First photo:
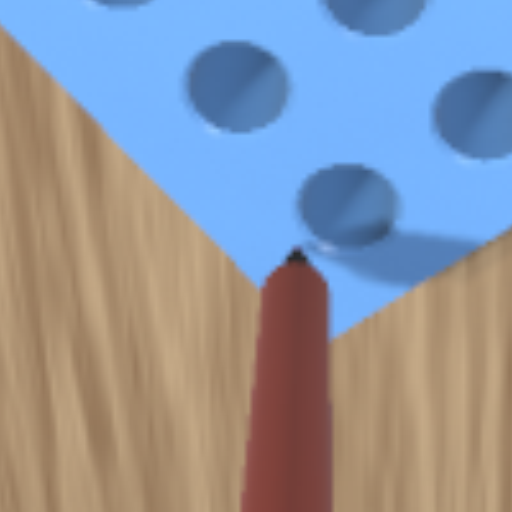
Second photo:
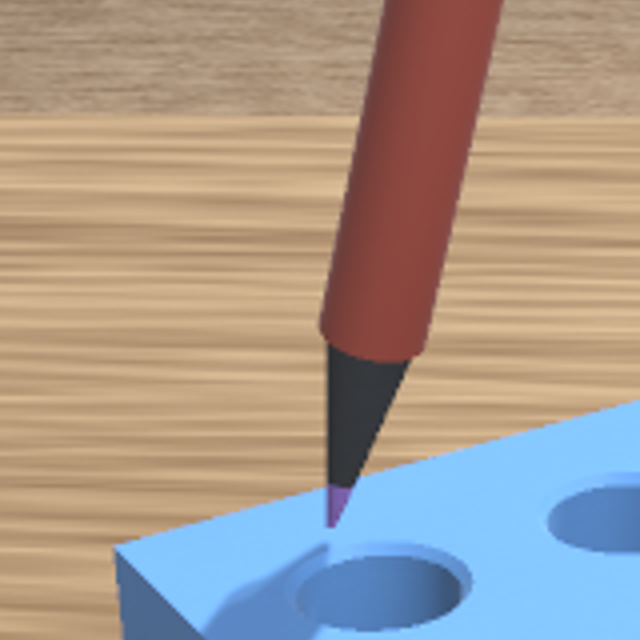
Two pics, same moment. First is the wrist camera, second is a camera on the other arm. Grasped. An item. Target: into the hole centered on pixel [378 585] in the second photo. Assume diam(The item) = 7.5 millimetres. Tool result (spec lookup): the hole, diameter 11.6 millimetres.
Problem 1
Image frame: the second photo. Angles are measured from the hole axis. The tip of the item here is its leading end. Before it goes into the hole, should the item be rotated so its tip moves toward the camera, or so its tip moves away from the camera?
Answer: It should be rotated so its tip moves toward the camera.

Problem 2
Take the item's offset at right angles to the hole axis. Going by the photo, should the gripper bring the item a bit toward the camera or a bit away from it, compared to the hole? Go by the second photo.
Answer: A bit toward the camera, 7.0 mm.

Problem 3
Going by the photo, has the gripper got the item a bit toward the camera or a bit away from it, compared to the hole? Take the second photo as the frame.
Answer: A bit away from the camera, 7.0 mm.

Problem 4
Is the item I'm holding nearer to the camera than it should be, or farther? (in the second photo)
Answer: It's farther than it should be.

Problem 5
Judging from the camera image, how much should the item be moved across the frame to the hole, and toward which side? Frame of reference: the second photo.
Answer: 3.1 mm toward the right

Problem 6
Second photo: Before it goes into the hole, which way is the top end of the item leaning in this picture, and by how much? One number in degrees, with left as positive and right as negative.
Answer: -13°

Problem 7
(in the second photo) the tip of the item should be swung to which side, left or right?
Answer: right
